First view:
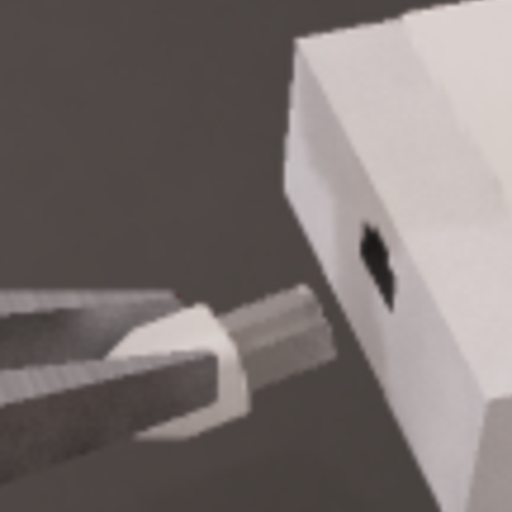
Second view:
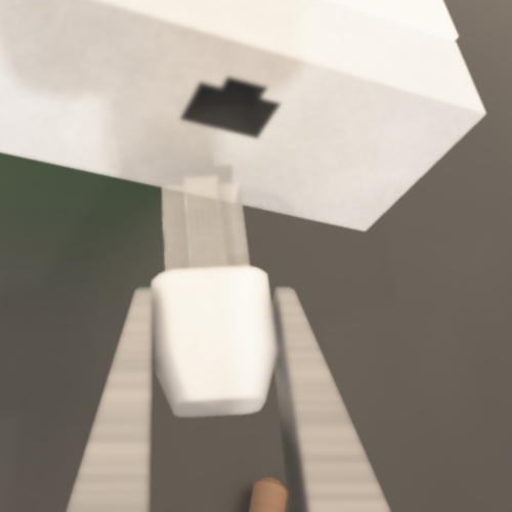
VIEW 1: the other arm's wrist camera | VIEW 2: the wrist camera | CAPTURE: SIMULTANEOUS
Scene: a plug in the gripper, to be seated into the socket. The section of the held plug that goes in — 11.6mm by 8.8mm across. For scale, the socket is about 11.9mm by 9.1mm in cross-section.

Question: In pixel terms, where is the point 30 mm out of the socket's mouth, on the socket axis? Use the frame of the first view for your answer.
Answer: (183, 309)
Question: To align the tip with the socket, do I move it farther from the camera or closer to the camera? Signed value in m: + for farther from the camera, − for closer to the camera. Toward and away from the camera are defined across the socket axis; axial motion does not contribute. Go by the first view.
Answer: -0.0088
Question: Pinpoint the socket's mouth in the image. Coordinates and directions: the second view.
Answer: (229, 111)
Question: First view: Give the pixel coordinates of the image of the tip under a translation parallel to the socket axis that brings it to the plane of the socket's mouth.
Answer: (369, 309)
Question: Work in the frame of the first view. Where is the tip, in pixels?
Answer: (318, 321)
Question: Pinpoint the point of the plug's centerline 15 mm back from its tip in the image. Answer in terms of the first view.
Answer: (226, 356)
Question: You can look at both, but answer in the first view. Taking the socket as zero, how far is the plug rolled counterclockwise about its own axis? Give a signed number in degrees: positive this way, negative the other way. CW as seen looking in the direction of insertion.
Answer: 20
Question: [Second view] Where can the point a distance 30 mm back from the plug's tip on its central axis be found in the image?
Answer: (217, 391)
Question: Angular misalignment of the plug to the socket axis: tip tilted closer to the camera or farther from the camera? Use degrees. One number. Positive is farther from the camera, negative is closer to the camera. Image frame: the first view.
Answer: -2
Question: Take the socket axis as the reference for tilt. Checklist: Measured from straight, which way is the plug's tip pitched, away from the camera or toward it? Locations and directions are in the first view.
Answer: The tip is pitched 2° toward the camera.
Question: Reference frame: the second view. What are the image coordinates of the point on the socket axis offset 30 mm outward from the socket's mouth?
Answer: (247, 285)
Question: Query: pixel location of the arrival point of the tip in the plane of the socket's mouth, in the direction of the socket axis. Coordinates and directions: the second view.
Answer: (197, 155)
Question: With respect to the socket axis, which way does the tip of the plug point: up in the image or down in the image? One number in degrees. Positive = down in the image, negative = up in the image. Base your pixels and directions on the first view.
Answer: -8
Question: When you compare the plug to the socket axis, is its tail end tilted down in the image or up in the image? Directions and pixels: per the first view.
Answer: Down
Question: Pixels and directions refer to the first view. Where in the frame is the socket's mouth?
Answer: (378, 266)
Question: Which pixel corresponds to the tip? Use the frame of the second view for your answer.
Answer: (199, 194)
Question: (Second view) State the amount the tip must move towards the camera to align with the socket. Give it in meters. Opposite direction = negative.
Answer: 0.0091
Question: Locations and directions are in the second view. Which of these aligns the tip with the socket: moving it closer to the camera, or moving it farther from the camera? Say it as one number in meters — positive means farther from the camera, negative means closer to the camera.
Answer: -0.0091
